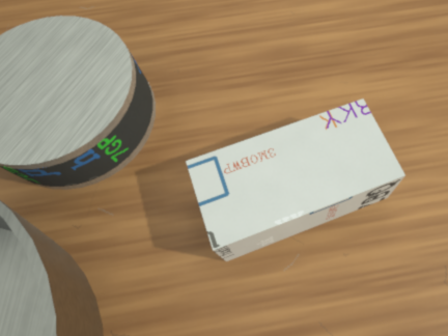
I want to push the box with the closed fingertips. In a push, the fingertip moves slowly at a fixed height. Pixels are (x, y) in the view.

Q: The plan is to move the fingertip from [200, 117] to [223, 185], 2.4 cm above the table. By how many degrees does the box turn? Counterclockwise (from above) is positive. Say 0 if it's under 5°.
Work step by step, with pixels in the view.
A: In the view, it goes mostly down.
The center of mass is at [294, 180]. Projected to the push's height, it's at [294, 175].
The push's line passes left of the center of mass.
Pushing down, left of the center of mass, turns it counterclockwise.
Answer: 22
